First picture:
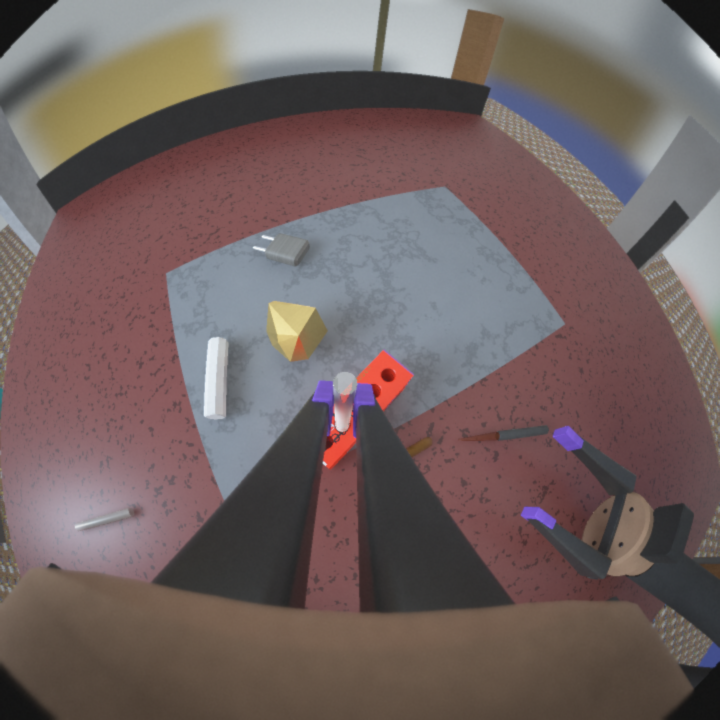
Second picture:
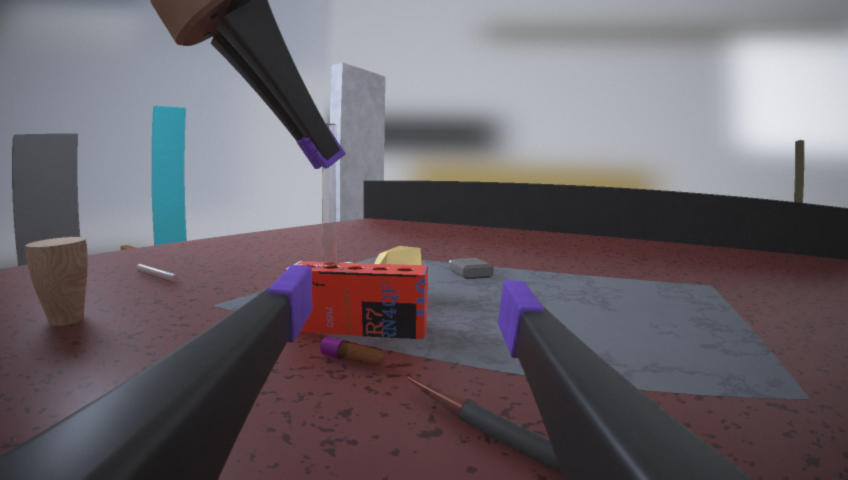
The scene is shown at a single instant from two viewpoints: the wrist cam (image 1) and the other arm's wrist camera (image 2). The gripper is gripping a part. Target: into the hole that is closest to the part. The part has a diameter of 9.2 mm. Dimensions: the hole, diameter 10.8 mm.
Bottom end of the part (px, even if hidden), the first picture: (342, 425)
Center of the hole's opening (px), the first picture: (342, 424)
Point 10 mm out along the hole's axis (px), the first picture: (342, 421)
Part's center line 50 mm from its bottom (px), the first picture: (343, 408)
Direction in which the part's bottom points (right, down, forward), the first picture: [-0.07, 0.39, 0.92]
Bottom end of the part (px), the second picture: (329, 263)
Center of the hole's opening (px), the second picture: (331, 266)
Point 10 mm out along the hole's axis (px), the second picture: (331, 252)
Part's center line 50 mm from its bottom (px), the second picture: (328, 188)
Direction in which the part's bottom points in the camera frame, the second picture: [-0.01, 0.99, 0.14]
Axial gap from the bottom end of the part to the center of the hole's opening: 2.4 mm
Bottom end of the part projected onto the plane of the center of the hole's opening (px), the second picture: (329, 267)
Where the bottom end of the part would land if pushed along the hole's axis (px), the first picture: (342, 426)
